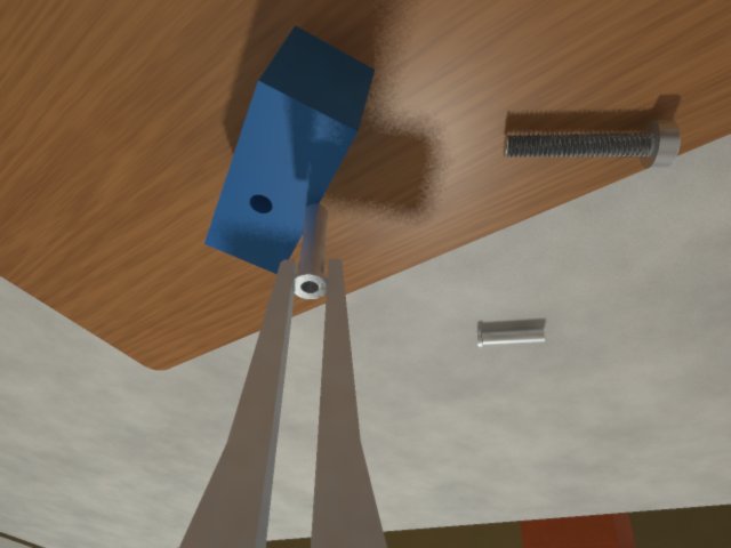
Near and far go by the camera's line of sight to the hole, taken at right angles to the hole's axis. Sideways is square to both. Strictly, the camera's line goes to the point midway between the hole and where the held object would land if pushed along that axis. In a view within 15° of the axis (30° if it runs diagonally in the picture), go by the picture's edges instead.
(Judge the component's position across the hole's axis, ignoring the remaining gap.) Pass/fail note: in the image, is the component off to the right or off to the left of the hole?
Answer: Off to the right
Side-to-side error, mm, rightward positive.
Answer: 16.7 mm
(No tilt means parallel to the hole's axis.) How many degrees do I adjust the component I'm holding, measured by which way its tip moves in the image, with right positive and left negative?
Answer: 7°
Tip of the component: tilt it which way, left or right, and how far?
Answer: 7° to the right
